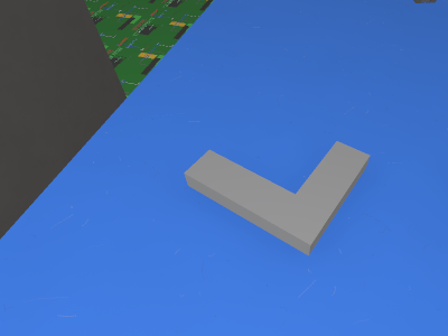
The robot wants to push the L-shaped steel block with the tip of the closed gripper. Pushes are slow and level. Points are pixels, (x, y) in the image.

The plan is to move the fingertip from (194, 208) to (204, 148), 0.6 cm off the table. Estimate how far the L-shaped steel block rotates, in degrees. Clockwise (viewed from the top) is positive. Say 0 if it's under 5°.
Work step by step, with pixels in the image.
In the image, it goes mostly up.
The center of mass is at (285, 191).
The push's line passes left of the center of mass.
Pushing up, left of the center of mass, turns it clockwise.
Answer: 24
